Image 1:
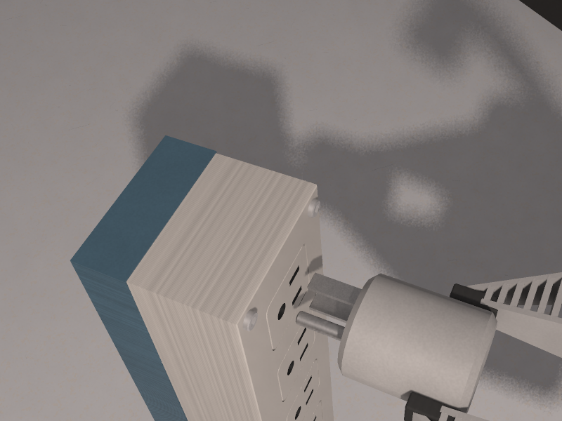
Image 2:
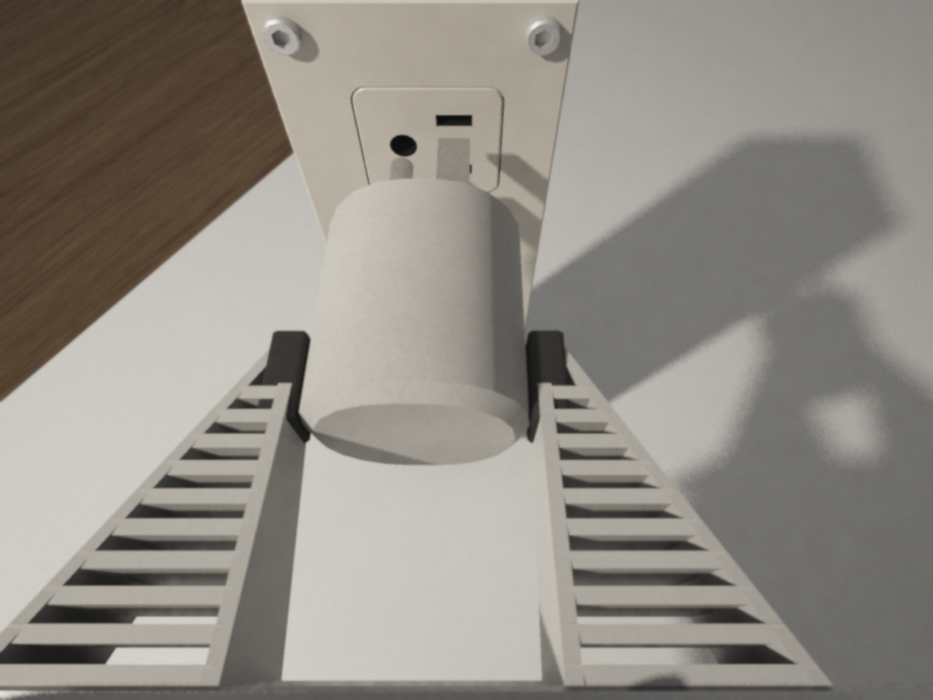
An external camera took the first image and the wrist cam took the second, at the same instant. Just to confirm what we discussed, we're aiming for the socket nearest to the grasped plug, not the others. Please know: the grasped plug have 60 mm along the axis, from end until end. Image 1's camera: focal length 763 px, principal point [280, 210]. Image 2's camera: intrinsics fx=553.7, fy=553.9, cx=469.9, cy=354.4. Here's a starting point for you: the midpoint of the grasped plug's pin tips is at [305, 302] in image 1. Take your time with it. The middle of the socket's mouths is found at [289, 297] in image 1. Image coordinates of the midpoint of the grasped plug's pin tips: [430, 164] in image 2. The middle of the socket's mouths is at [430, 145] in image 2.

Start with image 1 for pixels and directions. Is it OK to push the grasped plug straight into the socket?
Yes. It's lined up and straight, so push it straight in.
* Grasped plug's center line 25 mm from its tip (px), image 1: [375, 329]
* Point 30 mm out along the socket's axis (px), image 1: [372, 328]
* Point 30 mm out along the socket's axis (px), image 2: [425, 256]
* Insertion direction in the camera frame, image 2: [0.00, -0.87, 0.48]
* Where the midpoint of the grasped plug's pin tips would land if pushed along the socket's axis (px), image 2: [431, 144]
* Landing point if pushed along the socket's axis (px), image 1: [289, 297]
